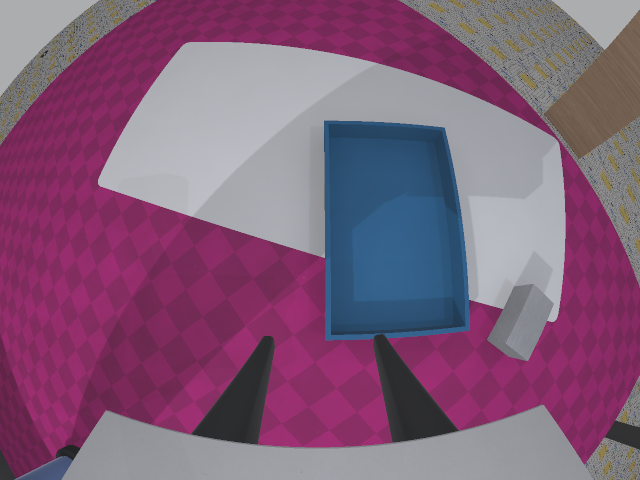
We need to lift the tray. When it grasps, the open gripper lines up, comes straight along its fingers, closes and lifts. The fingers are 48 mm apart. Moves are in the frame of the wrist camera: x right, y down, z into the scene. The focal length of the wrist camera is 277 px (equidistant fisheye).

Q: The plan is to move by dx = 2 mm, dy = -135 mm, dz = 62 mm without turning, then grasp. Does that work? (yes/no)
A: no
